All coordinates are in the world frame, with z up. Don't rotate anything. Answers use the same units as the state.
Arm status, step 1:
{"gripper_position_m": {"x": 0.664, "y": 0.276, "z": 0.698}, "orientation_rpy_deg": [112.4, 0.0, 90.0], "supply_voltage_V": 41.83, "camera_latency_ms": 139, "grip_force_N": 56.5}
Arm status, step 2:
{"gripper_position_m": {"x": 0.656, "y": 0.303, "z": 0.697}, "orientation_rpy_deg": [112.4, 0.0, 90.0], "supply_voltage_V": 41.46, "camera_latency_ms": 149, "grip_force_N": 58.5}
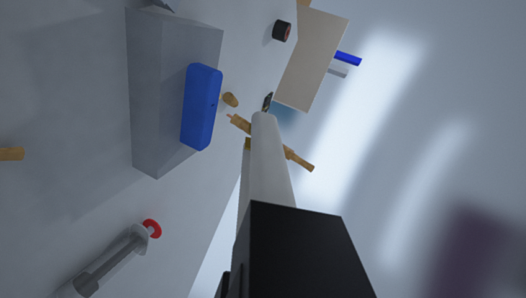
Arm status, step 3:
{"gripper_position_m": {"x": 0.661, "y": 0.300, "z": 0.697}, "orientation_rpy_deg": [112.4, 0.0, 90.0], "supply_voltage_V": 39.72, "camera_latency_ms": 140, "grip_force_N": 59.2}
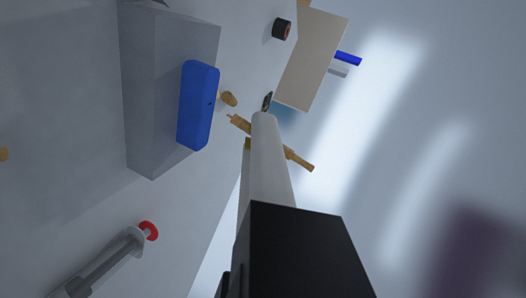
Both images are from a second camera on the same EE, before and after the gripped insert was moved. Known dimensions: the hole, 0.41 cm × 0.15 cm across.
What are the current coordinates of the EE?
{"x": 0.661, "y": 0.300, "z": 0.697}
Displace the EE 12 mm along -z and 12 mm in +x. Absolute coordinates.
{"x": 0.673, "y": 0.300, "z": 0.685}
